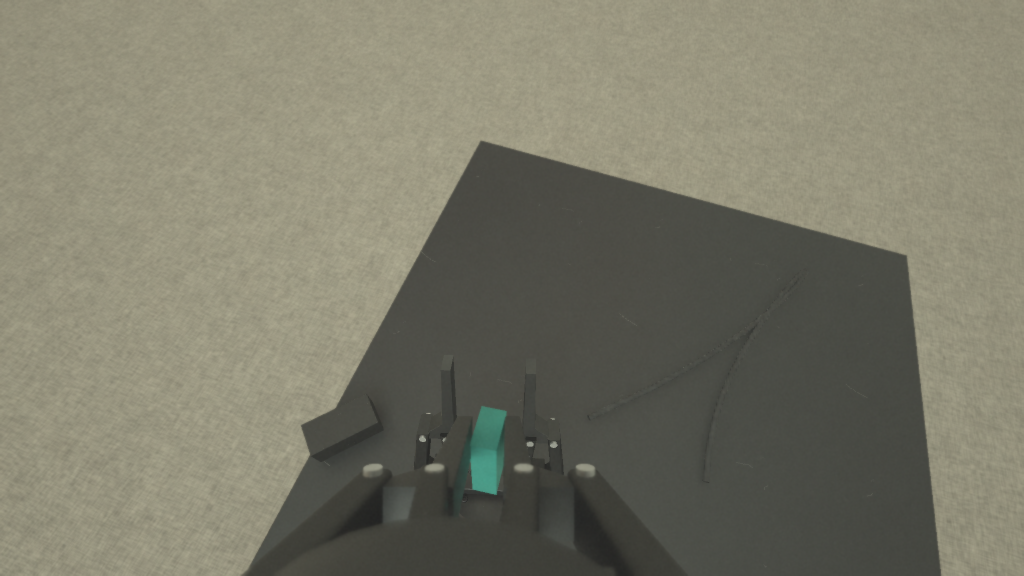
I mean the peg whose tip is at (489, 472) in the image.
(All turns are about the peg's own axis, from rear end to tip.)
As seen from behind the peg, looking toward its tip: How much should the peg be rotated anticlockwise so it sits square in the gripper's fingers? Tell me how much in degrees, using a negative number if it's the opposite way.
+12.5
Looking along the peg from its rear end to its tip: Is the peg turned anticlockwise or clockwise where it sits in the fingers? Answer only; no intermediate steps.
clockwise
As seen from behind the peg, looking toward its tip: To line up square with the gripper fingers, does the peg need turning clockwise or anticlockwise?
anticlockwise
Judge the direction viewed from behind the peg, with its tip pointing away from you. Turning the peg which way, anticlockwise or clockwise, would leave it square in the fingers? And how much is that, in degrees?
anticlockwise, 12.5°
